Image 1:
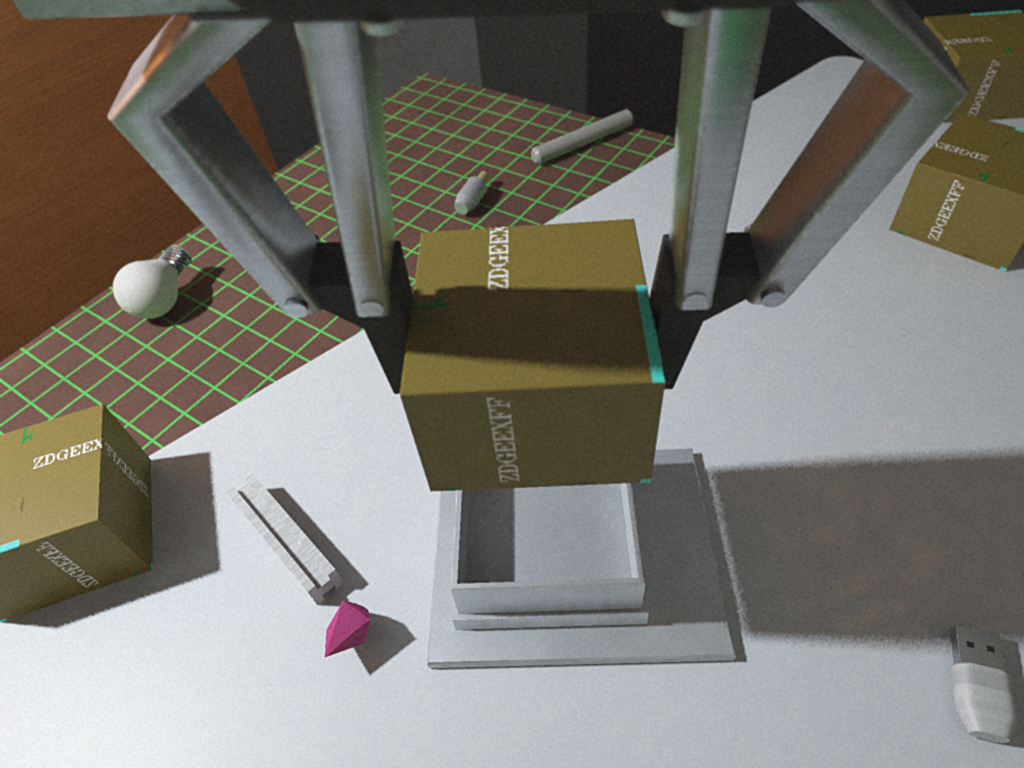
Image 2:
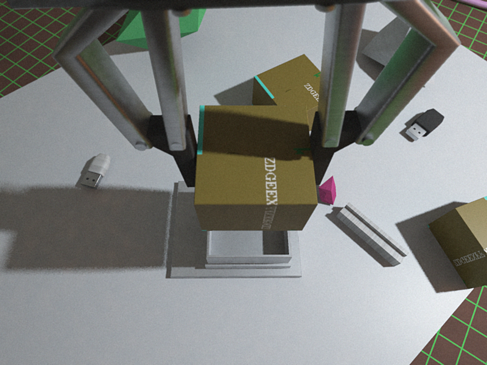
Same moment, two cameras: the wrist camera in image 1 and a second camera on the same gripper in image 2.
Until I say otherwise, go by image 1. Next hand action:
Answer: It's lined up and straight, so slide it straight in.
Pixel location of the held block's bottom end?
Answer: [536, 402]
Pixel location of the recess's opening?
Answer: [543, 501]
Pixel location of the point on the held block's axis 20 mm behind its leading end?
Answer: [532, 349]
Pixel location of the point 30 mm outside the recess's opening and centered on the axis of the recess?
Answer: [539, 447]
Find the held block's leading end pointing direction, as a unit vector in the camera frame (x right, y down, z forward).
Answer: [0.08, 0.64, 0.76]
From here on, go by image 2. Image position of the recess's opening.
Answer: [248, 216]
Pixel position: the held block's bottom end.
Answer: [251, 185]
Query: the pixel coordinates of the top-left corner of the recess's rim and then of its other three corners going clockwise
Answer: [211, 182], [284, 182], [289, 254], [208, 254]
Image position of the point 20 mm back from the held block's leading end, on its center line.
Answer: [252, 168]
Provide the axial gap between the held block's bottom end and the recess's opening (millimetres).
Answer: 50.3
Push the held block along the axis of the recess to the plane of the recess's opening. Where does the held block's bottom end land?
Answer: [248, 216]
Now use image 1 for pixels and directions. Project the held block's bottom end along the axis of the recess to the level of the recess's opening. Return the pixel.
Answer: [544, 501]
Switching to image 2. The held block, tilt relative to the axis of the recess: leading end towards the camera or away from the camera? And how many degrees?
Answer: 0.0°
